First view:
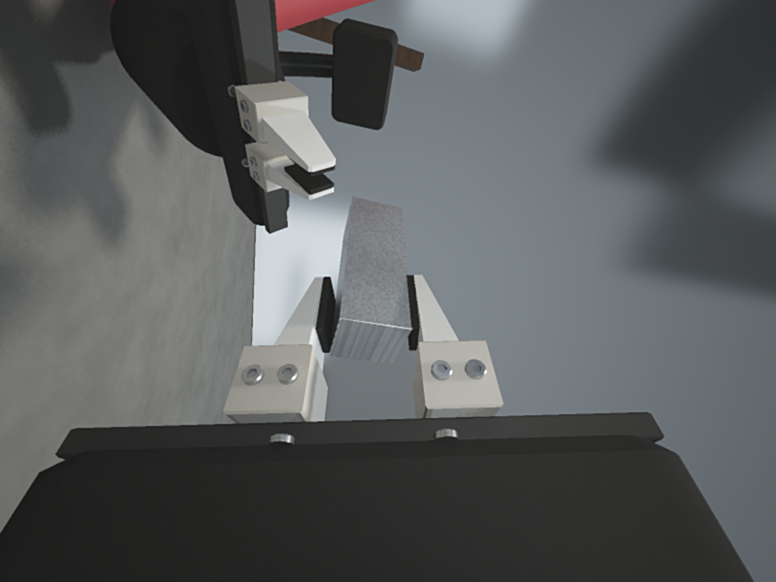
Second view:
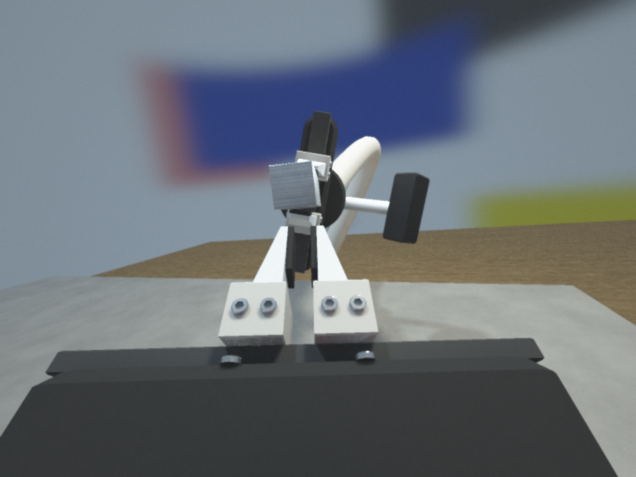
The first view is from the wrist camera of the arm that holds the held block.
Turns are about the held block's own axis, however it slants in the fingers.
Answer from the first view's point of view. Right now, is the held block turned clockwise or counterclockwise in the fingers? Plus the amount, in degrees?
16° clockwise

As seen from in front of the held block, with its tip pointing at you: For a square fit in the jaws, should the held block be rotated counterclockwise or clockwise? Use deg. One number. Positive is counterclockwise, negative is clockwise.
-16

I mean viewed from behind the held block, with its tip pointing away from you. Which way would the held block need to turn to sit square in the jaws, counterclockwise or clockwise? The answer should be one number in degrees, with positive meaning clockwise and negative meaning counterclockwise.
-16
